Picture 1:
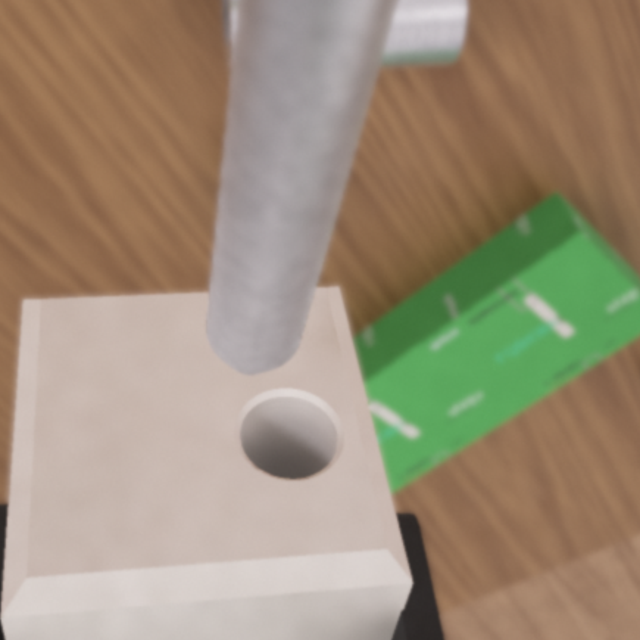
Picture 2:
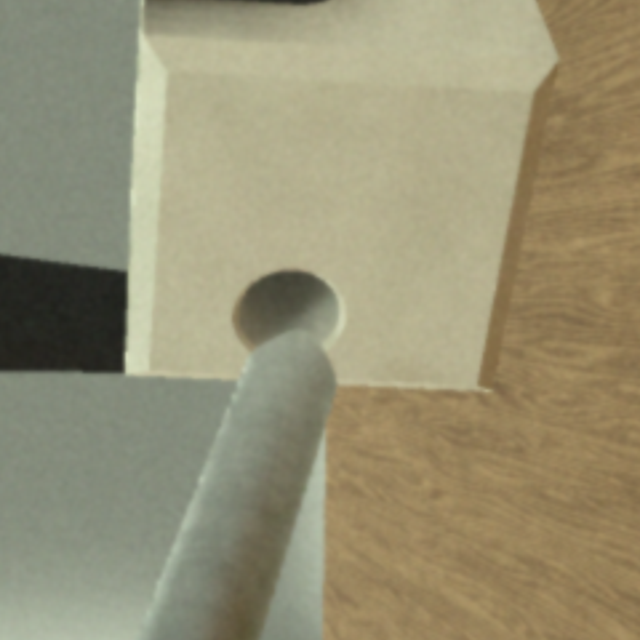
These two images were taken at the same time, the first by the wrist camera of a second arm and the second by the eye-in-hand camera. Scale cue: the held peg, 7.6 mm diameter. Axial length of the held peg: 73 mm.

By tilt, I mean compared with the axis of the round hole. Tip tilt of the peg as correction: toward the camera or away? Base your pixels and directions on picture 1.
As correction, the tip should be tilted 14° toward the camera.

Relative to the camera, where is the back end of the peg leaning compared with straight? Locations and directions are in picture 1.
Toward the camera

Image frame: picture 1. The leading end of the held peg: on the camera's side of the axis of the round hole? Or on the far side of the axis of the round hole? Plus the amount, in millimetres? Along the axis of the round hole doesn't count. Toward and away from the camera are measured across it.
Camera's side, 1.2 mm

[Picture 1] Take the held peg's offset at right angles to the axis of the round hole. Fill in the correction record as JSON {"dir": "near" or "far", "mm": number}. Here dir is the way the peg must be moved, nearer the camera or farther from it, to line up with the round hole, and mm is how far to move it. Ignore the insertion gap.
{"dir": "far", "mm": 1.2}

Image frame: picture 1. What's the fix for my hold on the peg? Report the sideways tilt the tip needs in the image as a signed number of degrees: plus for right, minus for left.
3°

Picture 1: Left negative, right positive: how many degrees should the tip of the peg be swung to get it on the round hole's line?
3°

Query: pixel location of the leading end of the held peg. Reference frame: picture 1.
(249, 353)

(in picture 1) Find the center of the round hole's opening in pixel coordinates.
(289, 432)

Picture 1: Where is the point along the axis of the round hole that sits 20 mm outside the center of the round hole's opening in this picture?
(313, 279)

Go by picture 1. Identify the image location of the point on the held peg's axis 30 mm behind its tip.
(293, 123)

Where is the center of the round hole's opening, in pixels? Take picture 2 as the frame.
(289, 316)

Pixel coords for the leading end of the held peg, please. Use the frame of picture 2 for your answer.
(300, 349)

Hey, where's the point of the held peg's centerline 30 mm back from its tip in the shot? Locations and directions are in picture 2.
(218, 583)

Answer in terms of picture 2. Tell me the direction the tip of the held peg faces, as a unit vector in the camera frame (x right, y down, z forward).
[0.22, -0.56, 0.80]

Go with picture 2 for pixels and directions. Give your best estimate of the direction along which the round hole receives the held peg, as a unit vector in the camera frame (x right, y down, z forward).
[-0.02, -0.60, 0.80]

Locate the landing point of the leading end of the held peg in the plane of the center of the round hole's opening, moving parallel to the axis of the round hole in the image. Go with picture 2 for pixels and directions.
(292, 273)

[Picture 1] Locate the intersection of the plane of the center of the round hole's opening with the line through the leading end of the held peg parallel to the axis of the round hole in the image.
(241, 437)

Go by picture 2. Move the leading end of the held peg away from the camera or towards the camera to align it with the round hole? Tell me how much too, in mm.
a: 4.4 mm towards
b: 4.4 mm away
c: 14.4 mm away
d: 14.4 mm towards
b

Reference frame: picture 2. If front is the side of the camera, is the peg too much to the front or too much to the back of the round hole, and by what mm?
Too much to the front, 4.4 mm.

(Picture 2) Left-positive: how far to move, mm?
0.6 mm
